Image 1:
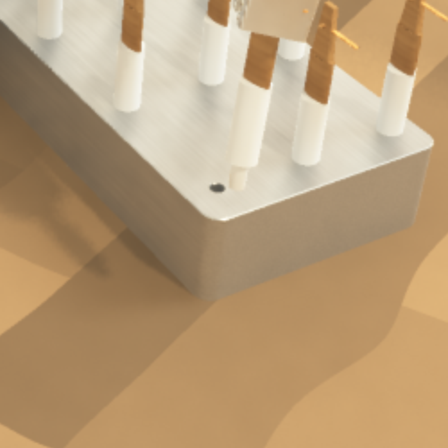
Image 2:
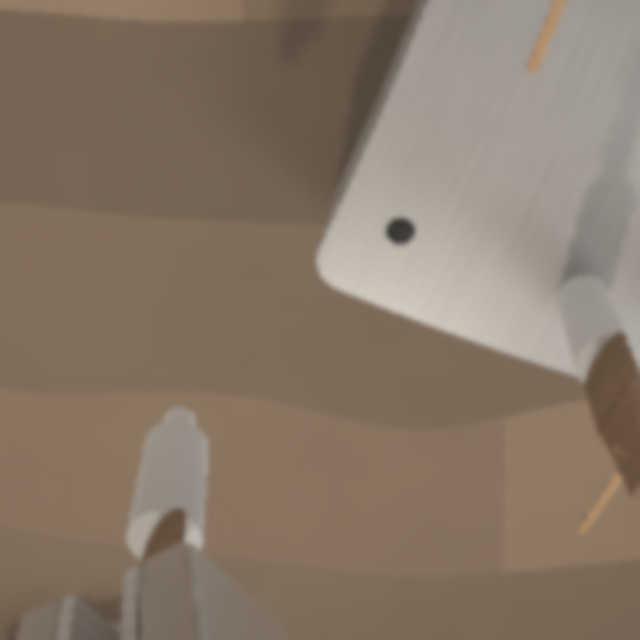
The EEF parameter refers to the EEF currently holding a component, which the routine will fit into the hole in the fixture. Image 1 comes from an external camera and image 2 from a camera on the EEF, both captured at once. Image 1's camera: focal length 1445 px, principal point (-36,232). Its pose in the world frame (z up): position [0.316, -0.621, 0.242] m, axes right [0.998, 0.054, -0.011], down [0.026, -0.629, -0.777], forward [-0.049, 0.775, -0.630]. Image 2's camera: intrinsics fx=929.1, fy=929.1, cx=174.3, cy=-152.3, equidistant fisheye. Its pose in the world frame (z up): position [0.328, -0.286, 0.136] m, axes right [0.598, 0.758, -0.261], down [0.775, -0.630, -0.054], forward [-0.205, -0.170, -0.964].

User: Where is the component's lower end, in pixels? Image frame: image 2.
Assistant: (179,419)
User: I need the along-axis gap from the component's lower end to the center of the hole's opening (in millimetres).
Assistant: 24.2
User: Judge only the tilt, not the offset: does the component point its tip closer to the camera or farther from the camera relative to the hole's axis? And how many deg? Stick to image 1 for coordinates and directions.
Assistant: 11.6° closer
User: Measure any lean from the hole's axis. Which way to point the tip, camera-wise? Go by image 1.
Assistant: Away from the camera.
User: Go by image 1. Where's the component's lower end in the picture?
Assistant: (236,187)
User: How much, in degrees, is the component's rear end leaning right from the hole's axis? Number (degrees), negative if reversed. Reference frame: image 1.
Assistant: +2.9
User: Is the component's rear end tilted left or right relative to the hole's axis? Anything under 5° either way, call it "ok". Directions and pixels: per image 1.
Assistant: ok
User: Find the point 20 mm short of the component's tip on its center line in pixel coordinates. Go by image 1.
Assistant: (250,109)
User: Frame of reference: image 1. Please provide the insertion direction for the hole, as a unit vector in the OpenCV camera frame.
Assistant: [0.01, 0.78, 0.63]
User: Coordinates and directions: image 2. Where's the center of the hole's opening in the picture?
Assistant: (400,231)
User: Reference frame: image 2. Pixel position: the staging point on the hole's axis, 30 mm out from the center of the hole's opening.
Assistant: (390,323)
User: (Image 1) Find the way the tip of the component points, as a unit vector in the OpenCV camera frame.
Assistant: [-0.08, 0.88, 0.47]
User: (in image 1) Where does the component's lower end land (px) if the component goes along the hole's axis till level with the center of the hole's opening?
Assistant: (225,265)
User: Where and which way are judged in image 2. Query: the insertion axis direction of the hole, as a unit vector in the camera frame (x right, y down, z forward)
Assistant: [0.26, 0.05, 0.96]
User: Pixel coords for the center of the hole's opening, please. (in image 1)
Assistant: (217,187)
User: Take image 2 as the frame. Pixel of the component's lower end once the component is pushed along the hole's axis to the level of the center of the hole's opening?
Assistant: (221,339)
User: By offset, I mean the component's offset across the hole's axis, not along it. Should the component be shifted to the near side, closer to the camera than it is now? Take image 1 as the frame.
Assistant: No
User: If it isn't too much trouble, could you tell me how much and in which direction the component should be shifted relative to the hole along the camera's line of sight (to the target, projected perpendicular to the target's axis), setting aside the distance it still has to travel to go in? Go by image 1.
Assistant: 31.3 mm away from the camera
